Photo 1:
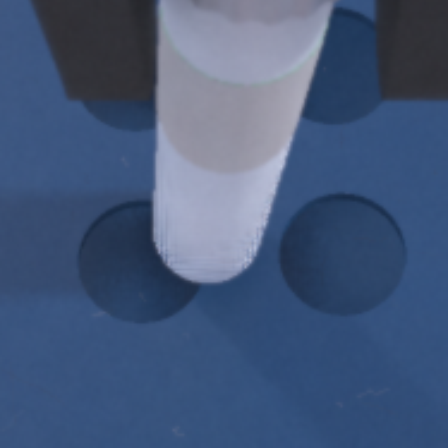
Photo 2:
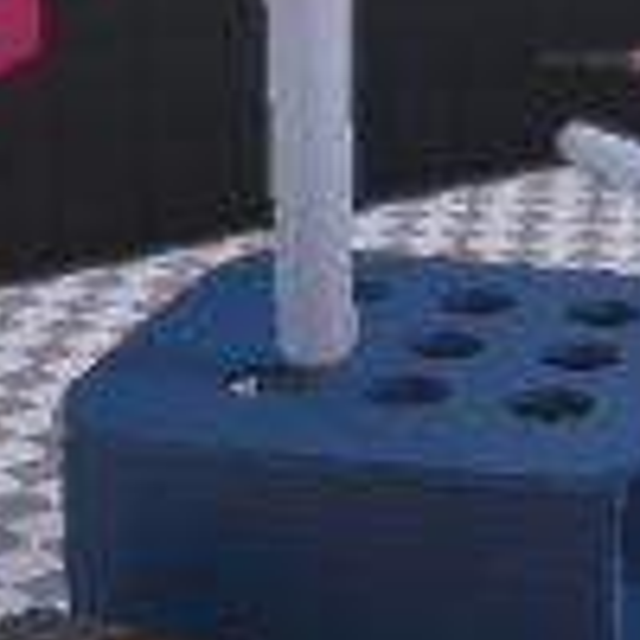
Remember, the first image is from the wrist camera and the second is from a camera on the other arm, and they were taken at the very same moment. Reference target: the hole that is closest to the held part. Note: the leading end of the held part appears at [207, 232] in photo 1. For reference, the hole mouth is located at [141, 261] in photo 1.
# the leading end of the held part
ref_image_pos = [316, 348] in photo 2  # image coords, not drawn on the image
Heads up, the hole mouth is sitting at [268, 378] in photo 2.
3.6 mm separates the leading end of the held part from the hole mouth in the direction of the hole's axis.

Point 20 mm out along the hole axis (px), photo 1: [131, 180]
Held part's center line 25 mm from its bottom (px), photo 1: [217, 168]
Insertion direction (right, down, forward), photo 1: [-0.02, 0.23, 0.97]
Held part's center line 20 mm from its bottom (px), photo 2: [312, 176]
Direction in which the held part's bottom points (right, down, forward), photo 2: [-0.02, 0.92, 0.39]
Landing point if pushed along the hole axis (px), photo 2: [316, 379]
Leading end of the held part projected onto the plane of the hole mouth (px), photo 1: [207, 245]
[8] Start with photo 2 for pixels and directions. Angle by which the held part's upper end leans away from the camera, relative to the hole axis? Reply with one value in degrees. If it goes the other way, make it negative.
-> -8
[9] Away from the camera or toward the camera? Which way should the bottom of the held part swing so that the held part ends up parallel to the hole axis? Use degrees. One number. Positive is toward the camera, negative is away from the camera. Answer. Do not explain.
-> 8
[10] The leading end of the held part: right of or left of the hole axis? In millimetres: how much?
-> 5.2 mm right
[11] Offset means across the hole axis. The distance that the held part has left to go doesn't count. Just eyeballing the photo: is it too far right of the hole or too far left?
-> It's too far right.
